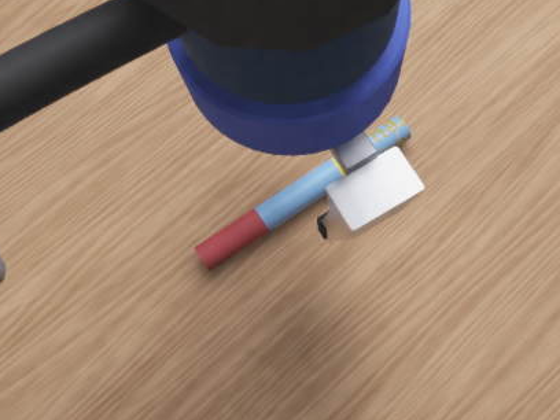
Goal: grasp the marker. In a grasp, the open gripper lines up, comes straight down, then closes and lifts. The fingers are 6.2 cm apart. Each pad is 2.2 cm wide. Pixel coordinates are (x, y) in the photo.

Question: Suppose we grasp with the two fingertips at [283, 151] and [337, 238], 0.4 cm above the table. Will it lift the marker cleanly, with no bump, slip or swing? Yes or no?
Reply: Yes
